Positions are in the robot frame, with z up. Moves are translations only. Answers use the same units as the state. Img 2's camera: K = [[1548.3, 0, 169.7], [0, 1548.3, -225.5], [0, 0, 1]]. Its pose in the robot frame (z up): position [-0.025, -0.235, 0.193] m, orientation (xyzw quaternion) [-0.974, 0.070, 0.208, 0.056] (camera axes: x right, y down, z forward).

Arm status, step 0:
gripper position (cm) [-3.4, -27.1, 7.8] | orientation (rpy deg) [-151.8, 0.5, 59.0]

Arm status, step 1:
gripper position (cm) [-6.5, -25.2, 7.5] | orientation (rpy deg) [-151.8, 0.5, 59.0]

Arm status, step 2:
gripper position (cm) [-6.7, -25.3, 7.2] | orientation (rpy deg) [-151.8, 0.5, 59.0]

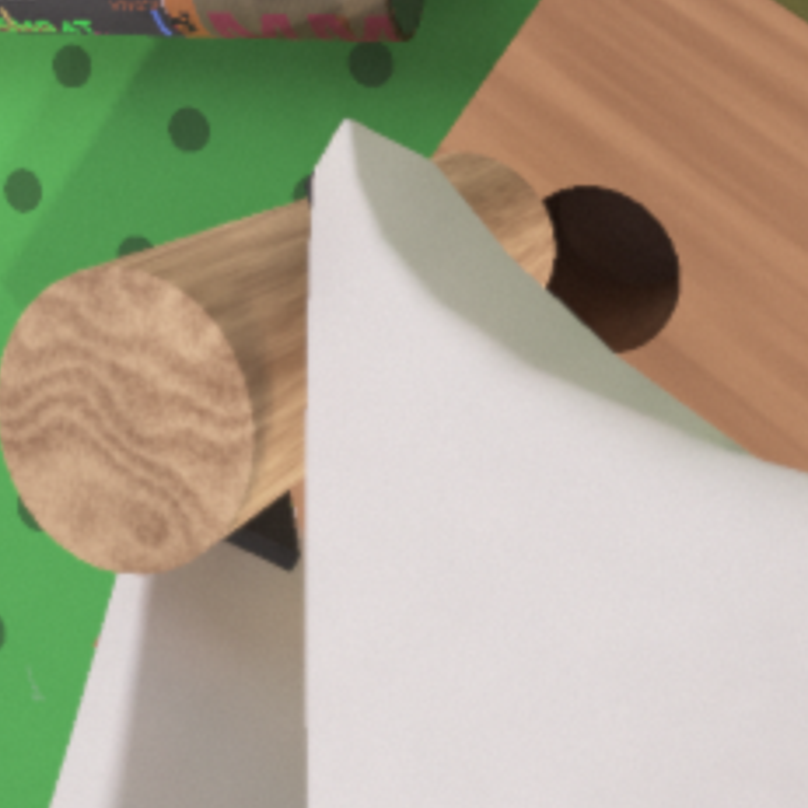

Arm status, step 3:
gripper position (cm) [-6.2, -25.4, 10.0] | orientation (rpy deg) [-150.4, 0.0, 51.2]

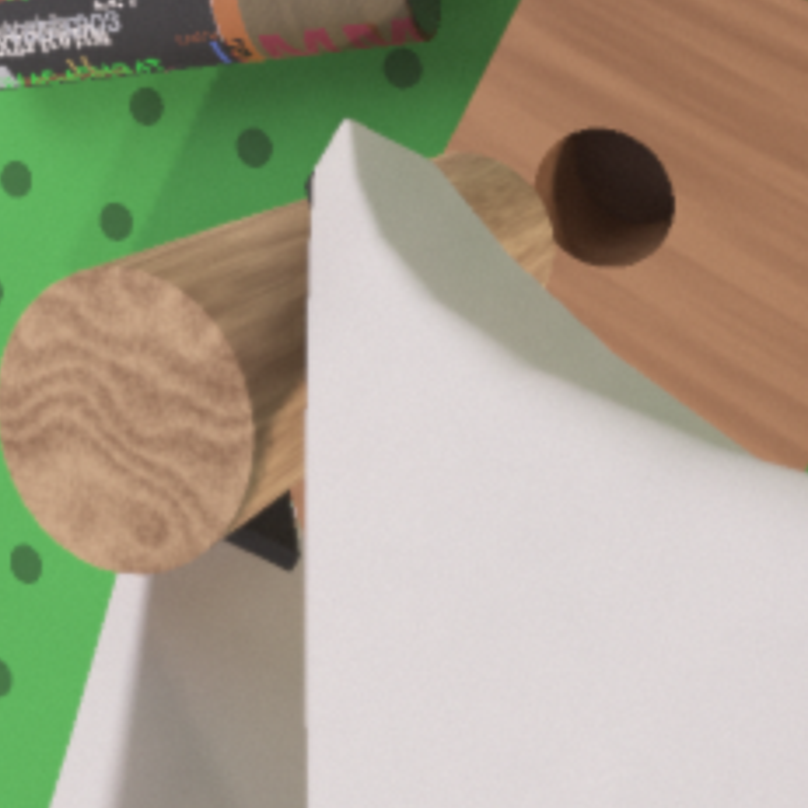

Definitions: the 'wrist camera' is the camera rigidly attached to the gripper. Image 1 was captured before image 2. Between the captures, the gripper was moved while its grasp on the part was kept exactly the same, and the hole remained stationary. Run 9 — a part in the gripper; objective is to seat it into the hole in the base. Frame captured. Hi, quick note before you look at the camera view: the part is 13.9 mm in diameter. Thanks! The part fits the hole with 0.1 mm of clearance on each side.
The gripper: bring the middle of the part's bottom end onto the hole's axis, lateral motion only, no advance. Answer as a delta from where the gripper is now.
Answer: [0.4, -0.3, 0.0]
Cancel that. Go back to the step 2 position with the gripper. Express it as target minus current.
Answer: [-0.5, 0.1, -2.8]
